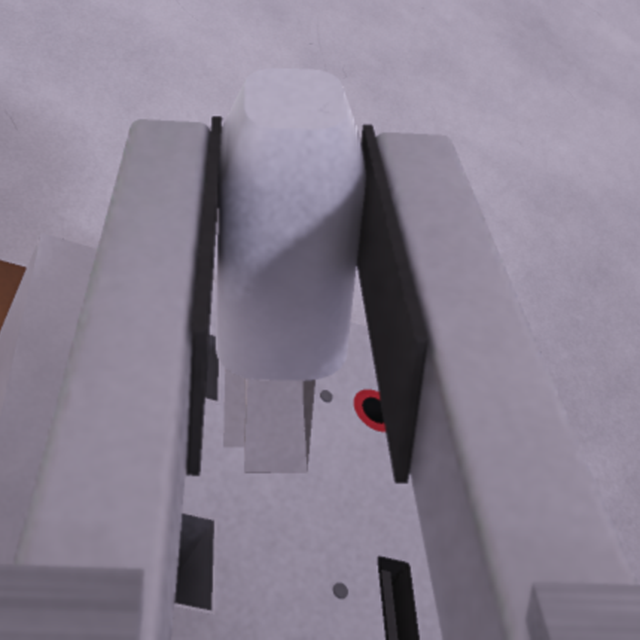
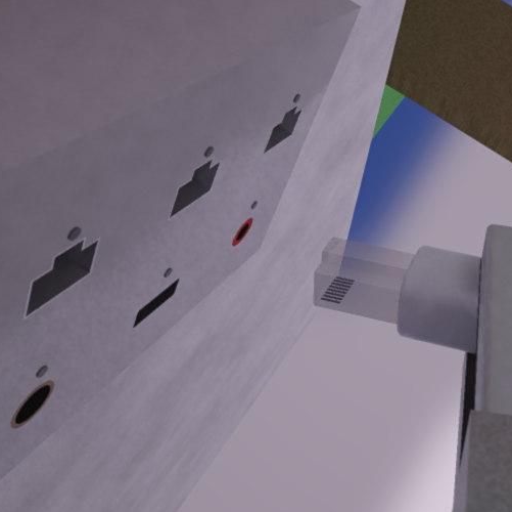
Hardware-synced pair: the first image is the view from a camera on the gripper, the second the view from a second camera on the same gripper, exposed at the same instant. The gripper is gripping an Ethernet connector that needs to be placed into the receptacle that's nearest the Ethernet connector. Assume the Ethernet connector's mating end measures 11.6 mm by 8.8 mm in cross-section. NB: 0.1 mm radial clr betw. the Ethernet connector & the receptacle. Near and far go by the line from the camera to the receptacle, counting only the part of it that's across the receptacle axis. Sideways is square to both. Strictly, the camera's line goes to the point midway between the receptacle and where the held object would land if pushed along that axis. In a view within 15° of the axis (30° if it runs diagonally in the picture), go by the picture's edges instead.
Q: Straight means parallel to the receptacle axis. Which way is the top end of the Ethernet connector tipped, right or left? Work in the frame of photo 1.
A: It's tipped left.
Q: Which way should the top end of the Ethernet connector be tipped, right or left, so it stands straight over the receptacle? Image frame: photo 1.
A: It should be tipped right.
